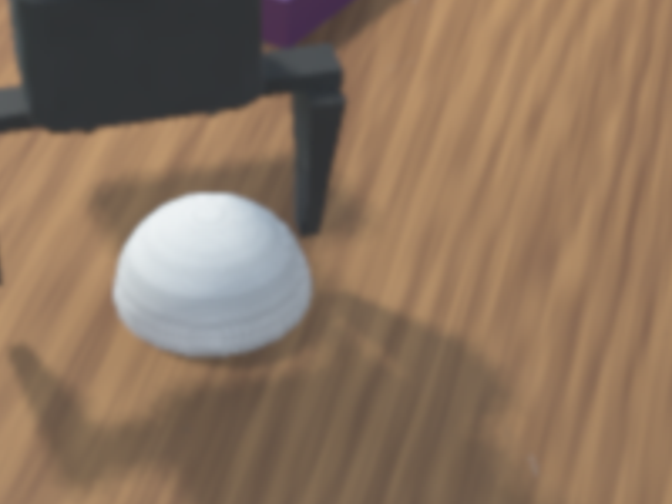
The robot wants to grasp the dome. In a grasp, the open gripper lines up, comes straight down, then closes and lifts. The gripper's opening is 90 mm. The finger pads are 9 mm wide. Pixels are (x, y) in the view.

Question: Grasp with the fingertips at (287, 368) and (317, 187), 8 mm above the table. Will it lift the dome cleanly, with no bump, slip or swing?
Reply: No
